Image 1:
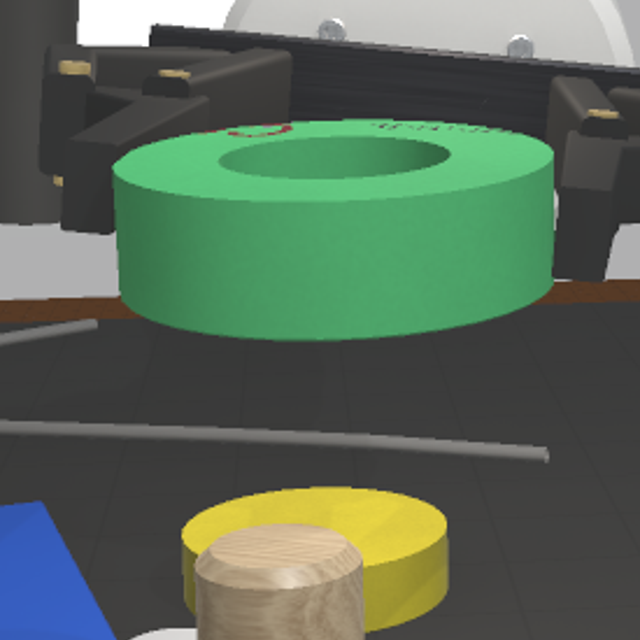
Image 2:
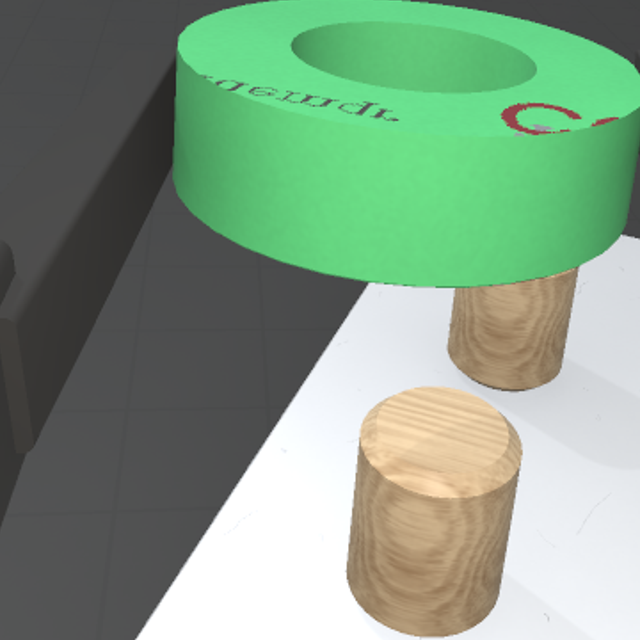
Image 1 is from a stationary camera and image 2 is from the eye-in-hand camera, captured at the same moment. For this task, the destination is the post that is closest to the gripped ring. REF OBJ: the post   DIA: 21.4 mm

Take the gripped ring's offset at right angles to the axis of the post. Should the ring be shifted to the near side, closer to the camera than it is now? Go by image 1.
No

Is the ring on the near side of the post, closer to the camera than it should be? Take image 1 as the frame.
Yes

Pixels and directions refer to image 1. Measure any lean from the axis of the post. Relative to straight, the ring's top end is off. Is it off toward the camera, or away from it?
toward

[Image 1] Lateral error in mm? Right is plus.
9 mm

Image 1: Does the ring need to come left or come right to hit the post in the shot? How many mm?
Left, 9 mm
